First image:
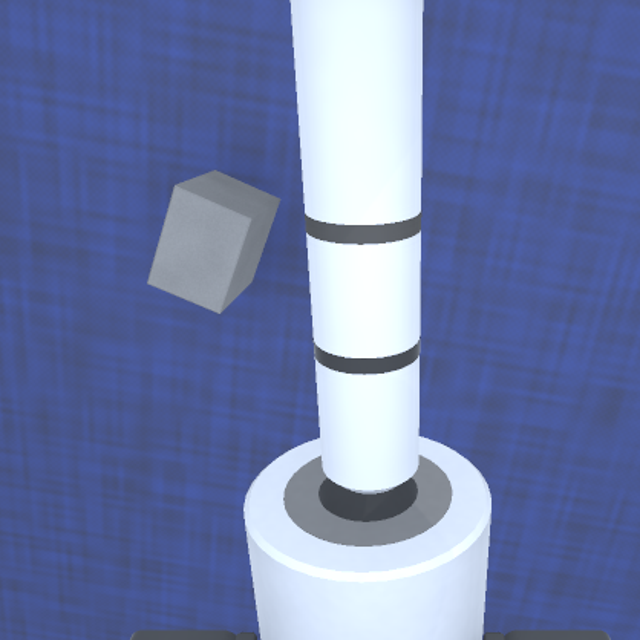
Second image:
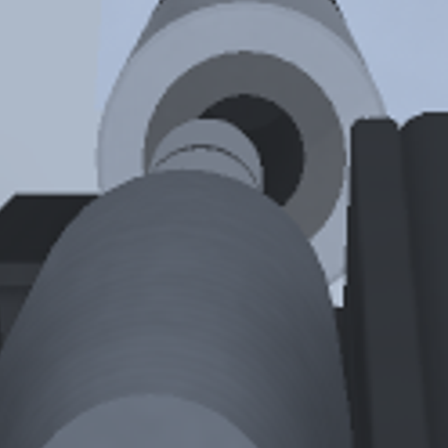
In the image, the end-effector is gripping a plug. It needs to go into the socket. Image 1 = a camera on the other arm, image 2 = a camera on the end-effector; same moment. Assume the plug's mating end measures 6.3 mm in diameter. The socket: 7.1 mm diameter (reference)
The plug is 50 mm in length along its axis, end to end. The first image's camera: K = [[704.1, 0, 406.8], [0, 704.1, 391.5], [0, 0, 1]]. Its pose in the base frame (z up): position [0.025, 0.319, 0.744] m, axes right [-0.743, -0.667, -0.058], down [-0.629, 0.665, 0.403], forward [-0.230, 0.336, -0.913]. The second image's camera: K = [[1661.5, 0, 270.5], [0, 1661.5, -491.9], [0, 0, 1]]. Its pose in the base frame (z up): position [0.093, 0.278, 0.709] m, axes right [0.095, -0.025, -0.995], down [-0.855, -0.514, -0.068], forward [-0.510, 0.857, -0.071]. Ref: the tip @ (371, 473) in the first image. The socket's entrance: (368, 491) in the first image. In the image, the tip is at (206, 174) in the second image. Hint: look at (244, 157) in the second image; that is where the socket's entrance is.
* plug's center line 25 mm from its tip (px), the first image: (358, 58)
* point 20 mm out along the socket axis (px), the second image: (242, 240)
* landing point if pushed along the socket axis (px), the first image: (372, 509)
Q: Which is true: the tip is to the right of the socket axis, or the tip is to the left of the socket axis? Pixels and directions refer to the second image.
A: left
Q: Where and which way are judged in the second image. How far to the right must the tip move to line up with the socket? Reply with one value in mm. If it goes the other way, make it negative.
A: 2
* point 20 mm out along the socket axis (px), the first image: (359, 208)
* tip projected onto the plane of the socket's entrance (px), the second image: (207, 163)
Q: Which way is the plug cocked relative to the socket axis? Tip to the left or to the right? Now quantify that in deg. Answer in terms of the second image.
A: 0°
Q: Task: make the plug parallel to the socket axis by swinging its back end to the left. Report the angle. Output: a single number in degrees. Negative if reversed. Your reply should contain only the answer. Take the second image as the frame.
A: 0
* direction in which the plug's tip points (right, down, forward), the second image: [-0.01, 0.19, 0.98]
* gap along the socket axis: 3 mm
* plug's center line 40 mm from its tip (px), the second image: (168, 419)
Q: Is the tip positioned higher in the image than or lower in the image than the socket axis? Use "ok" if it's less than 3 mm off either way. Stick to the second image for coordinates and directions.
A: ok
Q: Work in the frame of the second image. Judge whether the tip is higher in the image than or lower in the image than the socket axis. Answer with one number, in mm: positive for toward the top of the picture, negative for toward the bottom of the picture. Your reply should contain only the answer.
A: 0
